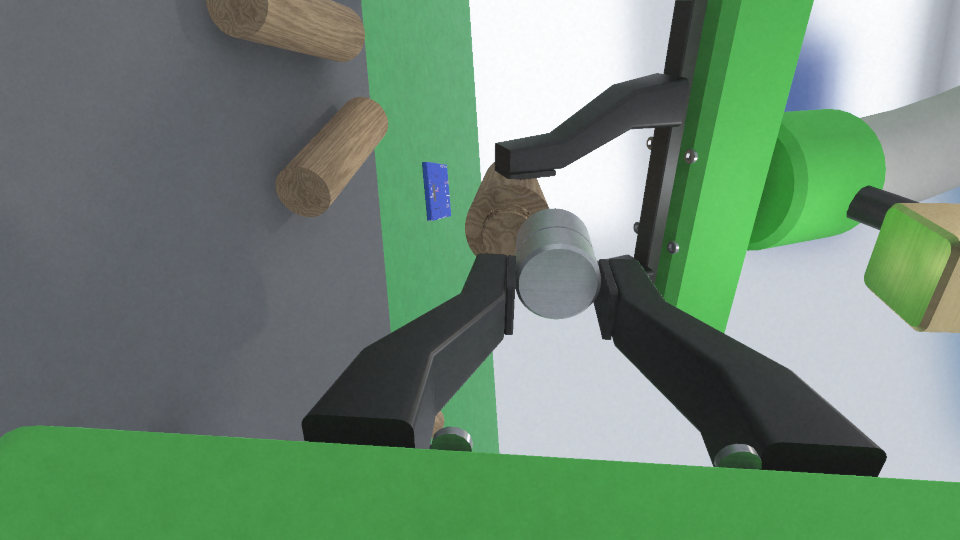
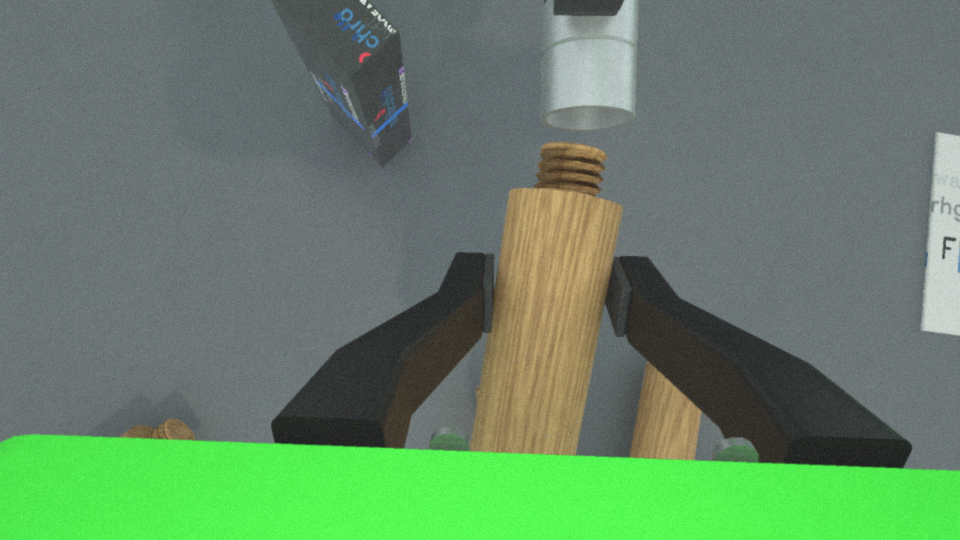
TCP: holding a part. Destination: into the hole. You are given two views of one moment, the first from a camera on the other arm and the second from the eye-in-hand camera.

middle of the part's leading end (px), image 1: (509, 238)
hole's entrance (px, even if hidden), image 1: (552, 242)
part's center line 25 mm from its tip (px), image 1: (509, 219)
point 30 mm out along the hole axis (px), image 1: (547, 205)
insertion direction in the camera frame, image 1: [-0.07, 0.46, -0.89]
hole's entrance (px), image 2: (586, 119)
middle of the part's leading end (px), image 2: (574, 150)
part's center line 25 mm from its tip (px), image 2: (555, 256)
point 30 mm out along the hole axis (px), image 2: (582, 262)
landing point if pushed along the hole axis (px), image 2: (574, 133)
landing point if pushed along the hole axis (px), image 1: (508, 244)
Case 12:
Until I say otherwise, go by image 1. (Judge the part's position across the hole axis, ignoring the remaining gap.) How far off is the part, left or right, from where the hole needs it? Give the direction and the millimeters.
11.7 mm left
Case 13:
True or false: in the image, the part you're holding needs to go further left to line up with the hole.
False
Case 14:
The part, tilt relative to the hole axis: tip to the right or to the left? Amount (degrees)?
1° right
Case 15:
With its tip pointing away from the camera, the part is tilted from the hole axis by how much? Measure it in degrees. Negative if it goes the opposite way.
-8
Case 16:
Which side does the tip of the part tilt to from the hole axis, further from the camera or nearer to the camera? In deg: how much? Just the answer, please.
8° nearer
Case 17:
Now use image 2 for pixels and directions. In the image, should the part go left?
No
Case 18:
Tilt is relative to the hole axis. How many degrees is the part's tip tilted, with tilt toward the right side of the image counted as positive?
8°
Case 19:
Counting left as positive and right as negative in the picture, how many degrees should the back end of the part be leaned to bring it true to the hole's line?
-8°
